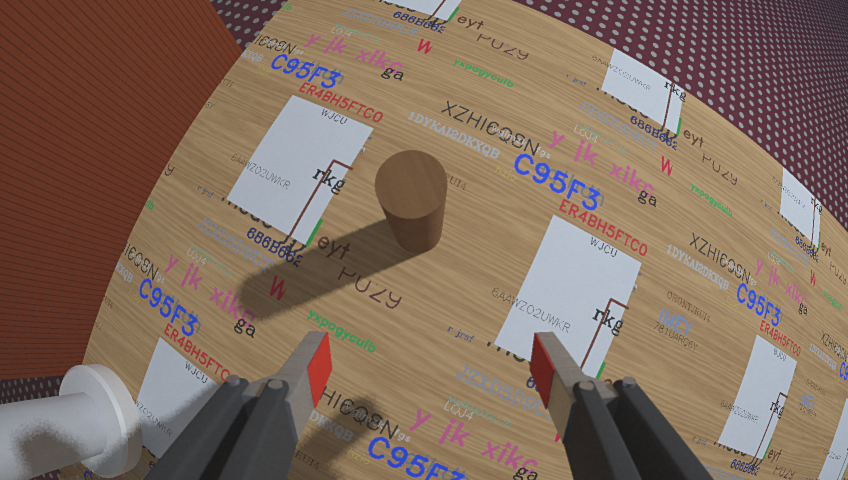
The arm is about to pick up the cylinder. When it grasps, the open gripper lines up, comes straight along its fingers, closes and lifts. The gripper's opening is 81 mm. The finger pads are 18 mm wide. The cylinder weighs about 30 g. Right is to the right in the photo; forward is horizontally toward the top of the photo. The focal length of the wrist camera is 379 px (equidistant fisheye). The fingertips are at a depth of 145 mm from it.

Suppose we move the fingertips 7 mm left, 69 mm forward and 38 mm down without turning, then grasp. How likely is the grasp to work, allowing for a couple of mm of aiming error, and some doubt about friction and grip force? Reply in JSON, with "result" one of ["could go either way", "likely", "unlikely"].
{"result": "likely"}

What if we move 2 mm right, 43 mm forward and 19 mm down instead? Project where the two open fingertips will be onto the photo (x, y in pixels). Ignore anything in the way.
(347, 254) and (523, 254)
